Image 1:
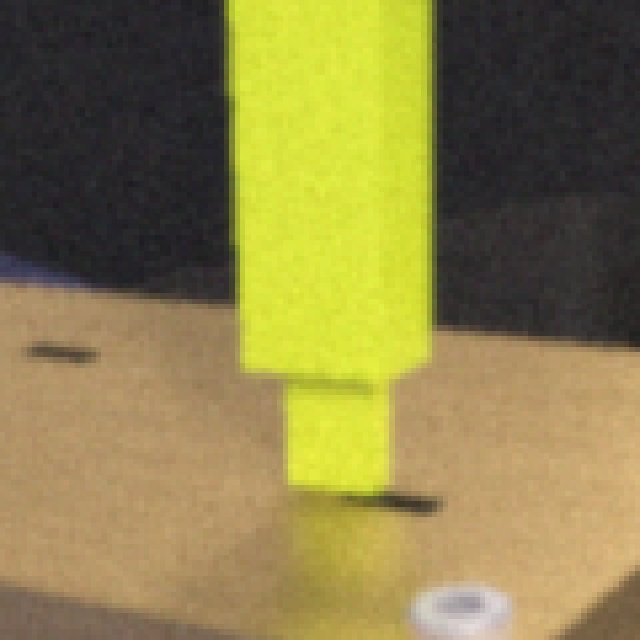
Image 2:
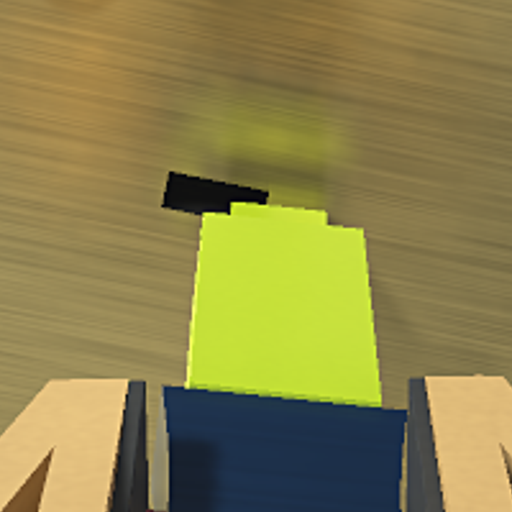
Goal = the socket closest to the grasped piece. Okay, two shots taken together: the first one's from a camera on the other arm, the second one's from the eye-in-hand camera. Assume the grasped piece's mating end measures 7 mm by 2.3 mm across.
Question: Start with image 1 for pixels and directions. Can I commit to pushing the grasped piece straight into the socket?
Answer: No. Tilt the grasped piece's back end 4° left and 6° closer to the camera, pivoting on its tip. Turn it 6° clockwise, as seen from its back end. Move the grasped piece 3.7 mm right and 3.1 mm closer to the camera. Then guide it straight in.
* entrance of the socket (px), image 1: (392, 501)
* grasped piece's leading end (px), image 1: (339, 485)
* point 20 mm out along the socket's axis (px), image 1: (370, 229)
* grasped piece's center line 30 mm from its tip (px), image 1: (330, 61)
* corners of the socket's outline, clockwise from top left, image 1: (336, 501), (357, 486), (448, 501), (427, 516)
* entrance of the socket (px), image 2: (215, 199)
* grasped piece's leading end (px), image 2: (277, 220)
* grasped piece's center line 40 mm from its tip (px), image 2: (278, 484)
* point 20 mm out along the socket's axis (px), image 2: (214, 276)
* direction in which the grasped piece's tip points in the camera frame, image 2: [-0.02, -0.33, 0.94]
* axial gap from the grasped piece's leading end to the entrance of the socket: 0.3 mm
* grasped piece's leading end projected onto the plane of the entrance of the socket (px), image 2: (277, 219)
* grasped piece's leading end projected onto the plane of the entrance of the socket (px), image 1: (339, 489)
